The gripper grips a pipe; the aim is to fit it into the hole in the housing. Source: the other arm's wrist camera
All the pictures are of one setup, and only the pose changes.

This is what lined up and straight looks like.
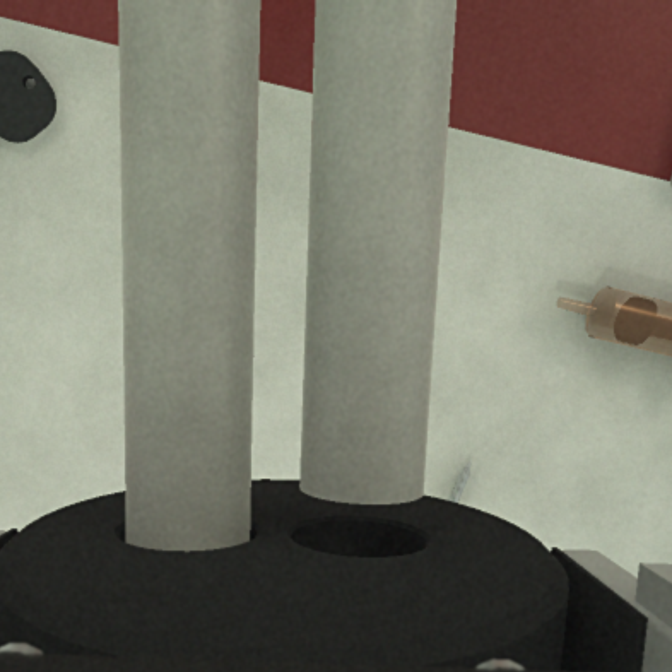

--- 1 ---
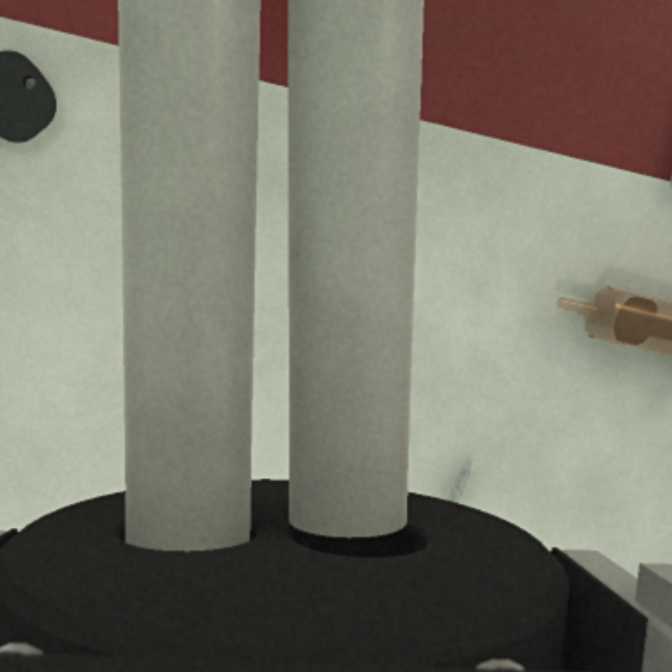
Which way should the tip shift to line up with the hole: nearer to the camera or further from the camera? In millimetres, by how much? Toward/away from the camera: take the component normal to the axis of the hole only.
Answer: 4.0 mm nearer
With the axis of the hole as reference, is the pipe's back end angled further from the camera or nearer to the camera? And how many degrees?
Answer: 1 deg nearer
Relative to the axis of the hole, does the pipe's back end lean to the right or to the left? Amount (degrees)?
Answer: 2 deg left
